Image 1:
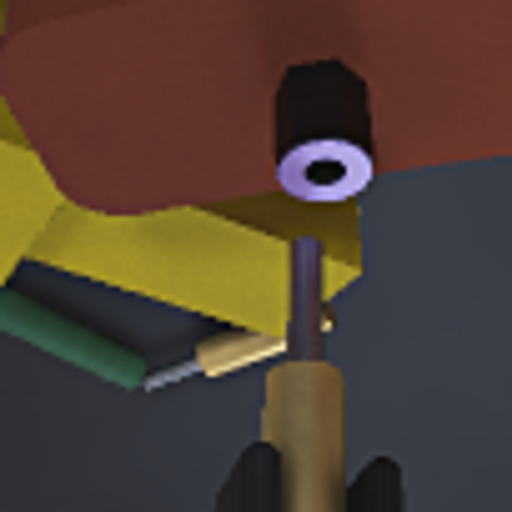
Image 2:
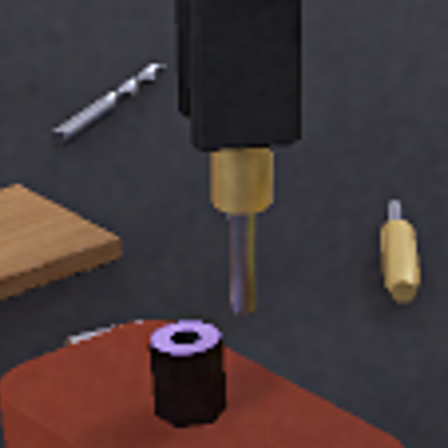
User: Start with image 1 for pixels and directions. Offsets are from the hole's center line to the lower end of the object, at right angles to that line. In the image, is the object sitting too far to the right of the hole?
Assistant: No
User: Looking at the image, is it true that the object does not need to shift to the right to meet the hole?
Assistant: No
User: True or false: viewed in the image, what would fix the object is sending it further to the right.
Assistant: True
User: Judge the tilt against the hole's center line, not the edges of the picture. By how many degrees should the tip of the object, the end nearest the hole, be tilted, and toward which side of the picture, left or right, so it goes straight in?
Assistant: 3° to the left
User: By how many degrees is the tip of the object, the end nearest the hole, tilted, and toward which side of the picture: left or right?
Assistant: 3° to the right
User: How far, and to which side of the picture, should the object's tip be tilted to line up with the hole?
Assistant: 3° to the left
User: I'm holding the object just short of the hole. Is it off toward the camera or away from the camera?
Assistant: It's off away from the camera.
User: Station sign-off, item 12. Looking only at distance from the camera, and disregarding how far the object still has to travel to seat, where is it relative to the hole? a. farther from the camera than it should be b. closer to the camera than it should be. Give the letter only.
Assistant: a
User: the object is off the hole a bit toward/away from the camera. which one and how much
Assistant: away, 8.9 mm
